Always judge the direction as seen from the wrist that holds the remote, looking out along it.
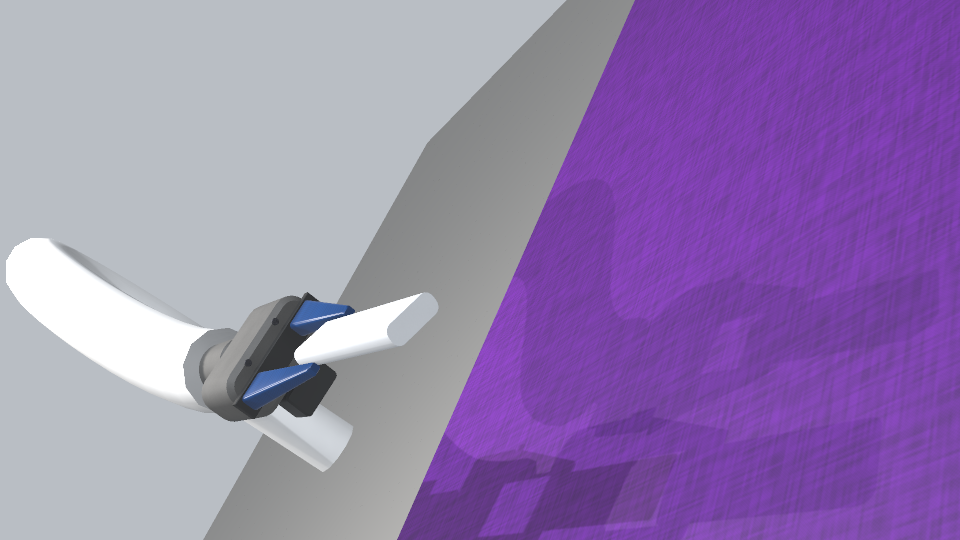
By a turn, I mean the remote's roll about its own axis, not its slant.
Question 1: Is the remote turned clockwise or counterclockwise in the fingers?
counterclockwise
